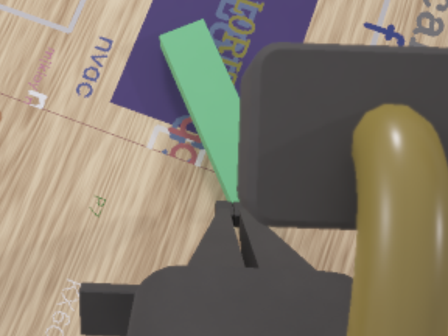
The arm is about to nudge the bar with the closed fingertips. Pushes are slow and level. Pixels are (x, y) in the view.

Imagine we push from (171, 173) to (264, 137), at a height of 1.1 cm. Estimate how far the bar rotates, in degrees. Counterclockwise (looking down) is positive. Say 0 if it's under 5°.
37
